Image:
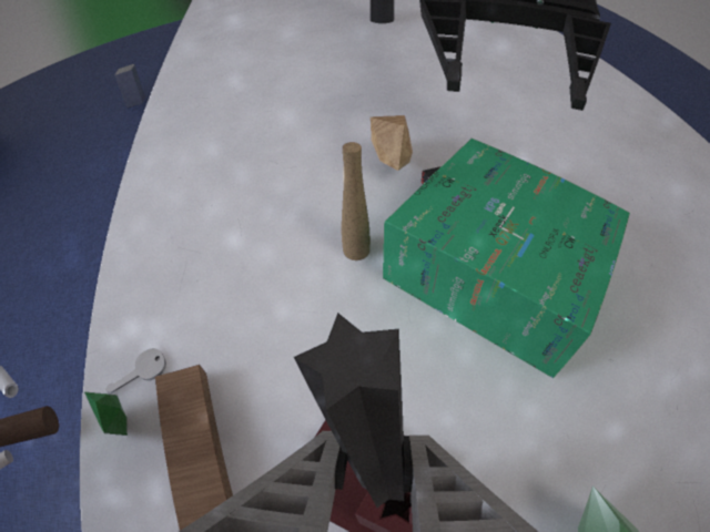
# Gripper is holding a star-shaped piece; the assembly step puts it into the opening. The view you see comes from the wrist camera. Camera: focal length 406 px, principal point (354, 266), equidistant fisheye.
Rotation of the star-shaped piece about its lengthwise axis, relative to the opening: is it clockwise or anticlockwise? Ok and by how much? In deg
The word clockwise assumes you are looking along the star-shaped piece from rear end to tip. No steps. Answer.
Anticlockwise, 25 degrees
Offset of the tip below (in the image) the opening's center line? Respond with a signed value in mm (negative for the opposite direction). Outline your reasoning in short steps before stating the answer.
Tip at (385, 487), opening at (398, 501)
Gap along the axis ≈ 26.4 mm
Pushed straight in, it lands at (382, 497)
Its miss has a component of 4.9 px toward the top of the picture
Scale that way ≈ 2.66 px/mm
Offset = 4.9 / 2.66 = 1.8 mm
Answer: -1.8
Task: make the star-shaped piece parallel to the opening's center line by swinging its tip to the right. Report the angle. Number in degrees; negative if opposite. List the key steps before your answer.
Tip at (385, 487)
50 mm back along its center line: (372, 440)
If it were straight, that would be at (395, 450)
The difference has a component of 22.4 px to the left
At about 5.46 px/mm, that's 22.4 / 5.46 = 4.1 mm
Its rear end leans asin(4.1 / 50) = 5° that way, so its tip points to the right
Answer: -5
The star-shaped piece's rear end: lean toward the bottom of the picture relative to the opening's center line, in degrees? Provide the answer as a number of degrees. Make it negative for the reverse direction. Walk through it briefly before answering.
Tip at (385, 487)
50 mm back along its center line: (372, 440)
If it were straight, that would be at (395, 450)
The difference has a component of 11.1 px toward the top of the picture
At about 5.12 px/mm, that's 11.1 / 5.12 = 2.2 mm
Its rear end leans asin(2.2 / 50) = 3° that way, so its tip points toward the bottom of the picture
Answer: -3
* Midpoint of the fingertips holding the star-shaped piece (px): (375, 441)
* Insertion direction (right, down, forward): [0.03, 0.63, 0.77]
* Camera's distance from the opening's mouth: 15.2 cm
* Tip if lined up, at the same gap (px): (404, 492)
